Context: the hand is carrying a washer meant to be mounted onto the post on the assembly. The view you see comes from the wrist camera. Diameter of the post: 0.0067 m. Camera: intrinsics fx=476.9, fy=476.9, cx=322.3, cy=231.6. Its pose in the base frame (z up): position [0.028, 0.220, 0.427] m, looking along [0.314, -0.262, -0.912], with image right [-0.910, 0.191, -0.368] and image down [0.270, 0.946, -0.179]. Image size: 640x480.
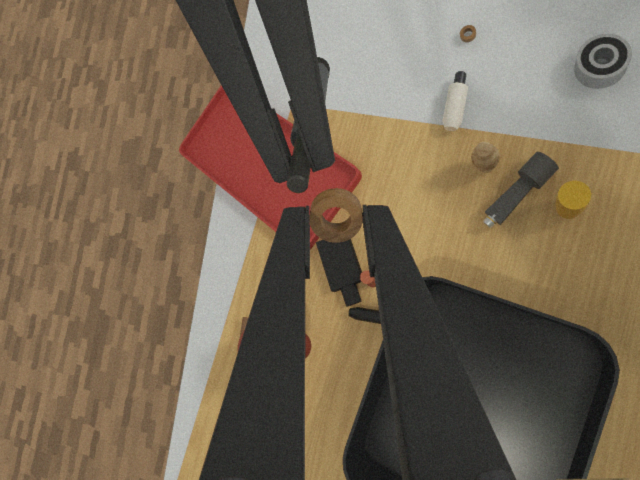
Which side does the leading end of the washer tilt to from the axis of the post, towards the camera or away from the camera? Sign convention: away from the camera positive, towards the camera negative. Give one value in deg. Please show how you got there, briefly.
If it were straight, the washer would be seen about 39° from end-on
It's seen about 30° from end-on
Its tail end leans 39 - 30 = 9° towards the camera, so its leading end points away from the camera
Answer: 9
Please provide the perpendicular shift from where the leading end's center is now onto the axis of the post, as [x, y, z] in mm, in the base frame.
[11.4, -2.9, 4.0]
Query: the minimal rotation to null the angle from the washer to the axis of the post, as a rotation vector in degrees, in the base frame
[-7, 3, -4]
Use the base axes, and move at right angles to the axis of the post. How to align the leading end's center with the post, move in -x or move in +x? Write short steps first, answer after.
Move right ≈ -12.3 mm, along [-0.86, 0.30, -0.41]
Move away from the camera ≈ 1.5 mm, along [0.50, 0.51, -0.70]
x: -12.3 × -0.86 + 1.5 × 0.5 = 11.3 mm
Answer: +x
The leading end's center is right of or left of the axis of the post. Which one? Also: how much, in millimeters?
Right, 12.3 mm
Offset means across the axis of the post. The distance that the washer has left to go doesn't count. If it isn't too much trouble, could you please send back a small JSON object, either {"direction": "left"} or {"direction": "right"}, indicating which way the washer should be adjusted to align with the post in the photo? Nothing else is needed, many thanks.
{"direction": "left"}
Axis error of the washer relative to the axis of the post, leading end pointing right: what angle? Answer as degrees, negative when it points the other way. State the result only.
-1
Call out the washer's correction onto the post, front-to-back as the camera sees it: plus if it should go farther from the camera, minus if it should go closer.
+1.5 mm
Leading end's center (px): (336, 210)
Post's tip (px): (297, 185)
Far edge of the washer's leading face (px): (332, 232)
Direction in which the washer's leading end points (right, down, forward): [0.04, -0.54, 0.84]
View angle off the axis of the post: 36 deg
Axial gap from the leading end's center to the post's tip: 11.6 mm
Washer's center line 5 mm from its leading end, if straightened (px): (335, 221)
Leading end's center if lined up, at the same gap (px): (293, 209)
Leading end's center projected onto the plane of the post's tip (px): (337, 186)
